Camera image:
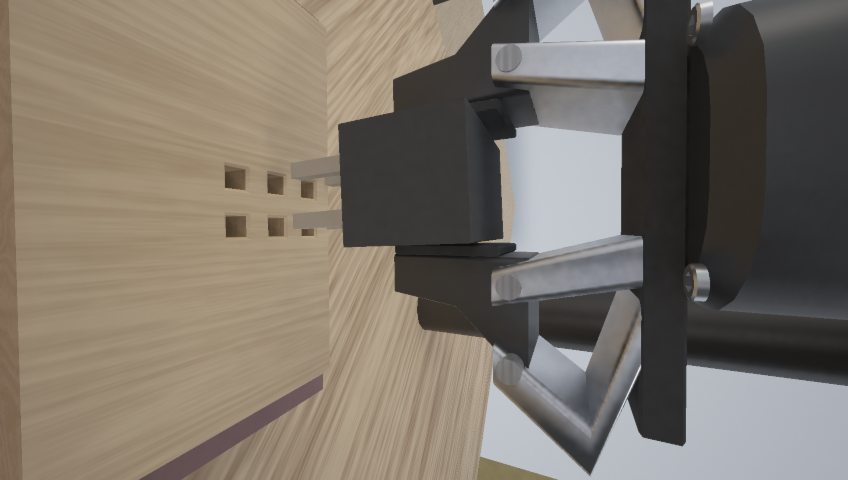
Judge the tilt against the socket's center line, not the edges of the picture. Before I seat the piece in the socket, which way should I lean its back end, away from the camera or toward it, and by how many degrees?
Toward the camera, by 2.7 degrees.
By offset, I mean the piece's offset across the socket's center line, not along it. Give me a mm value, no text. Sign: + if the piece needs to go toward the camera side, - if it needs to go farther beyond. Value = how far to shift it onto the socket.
4.8
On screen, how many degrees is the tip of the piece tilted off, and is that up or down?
2.1°, down
